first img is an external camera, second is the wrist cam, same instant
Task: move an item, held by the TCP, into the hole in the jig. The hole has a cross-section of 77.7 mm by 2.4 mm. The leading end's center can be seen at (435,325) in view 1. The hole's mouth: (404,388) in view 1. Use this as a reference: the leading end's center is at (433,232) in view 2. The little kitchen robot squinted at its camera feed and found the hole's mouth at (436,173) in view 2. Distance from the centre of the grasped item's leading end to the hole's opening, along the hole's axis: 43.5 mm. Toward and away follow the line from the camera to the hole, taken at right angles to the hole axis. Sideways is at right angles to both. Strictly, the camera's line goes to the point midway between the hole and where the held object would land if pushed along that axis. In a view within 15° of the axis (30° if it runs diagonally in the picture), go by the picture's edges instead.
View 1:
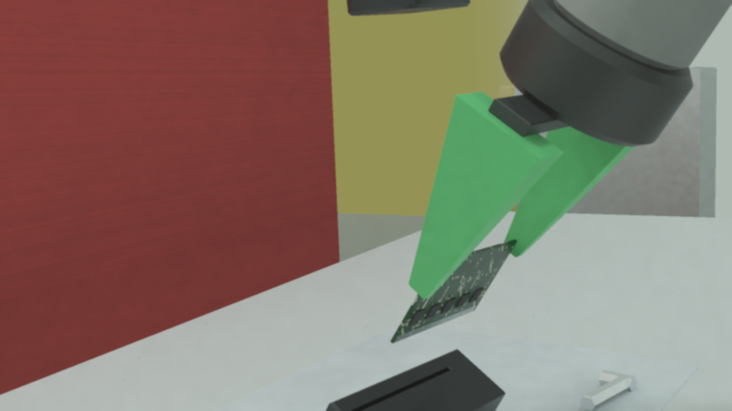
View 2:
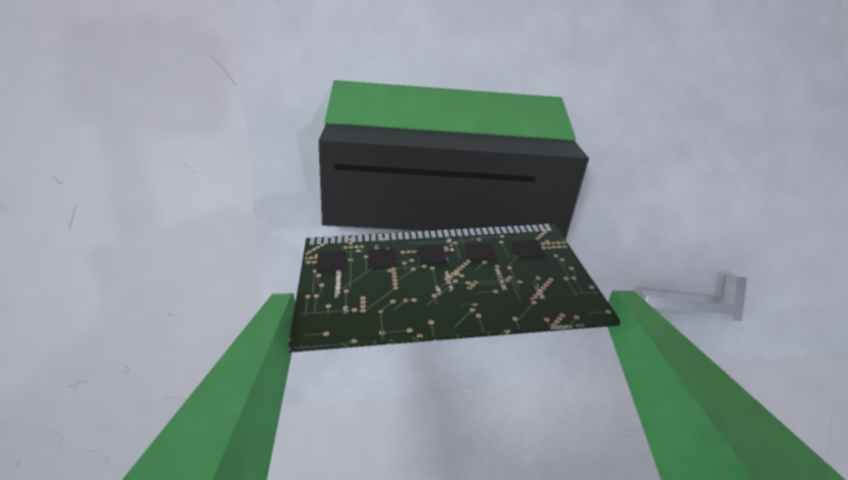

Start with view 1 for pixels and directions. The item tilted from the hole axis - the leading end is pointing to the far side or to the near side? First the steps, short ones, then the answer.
If it were straight, the item would be seen about 58° from end-on
It's seen about 63° from end-on
Its back end leans 63 - 58 = 5° to the far side, so its leading end points to the near side
Answer: Near side

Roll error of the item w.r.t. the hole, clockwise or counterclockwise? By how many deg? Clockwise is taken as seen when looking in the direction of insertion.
4 degrees counterclockwise

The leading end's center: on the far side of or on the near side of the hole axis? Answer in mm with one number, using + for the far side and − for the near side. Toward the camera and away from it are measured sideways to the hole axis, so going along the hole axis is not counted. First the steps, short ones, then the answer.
View 1: leading end at (435,325), hole at (404,388)
View 2: leading end at (433,232), hole at (436,173)
Let g be the gap along the axis, d the offset away from view 1's camera, and s the offset to the right in view 1
s ≈ -1.2 mm
In view 1 it looks 33.1 mm out along the axis: 0.8 g + 0.6 d = 33.1
In view 2 it looks -3.1 mm across the axis (right is positive): 0.98 d + 0.22 s = -3.1
Solving: g = 43.5 mm, d = -2.9 mm
Answer: -2.9

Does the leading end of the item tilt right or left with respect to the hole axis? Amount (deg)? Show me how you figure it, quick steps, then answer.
Leading end at (435,325)
30 mm back along its center line: (464,275)
If it were straight, that would be at (461,276)
The difference has a component of 3.0 px right
At about 2.19 px/mm, that's 3.0 / 2.19 = 1.4 mm
Its back end leans asin(1.4 / 30) = 3° that way, so its leading end points left
Answer: 3 degrees left

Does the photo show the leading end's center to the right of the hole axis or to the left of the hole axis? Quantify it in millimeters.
1.2 mm left
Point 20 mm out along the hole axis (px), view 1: (419,359)
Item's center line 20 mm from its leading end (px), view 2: (443,271)
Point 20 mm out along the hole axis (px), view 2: (439,197)
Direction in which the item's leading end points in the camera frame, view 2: [-0.12, -0.54, 0.83]
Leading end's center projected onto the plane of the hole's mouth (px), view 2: (428,173)
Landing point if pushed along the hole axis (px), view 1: (400,390)
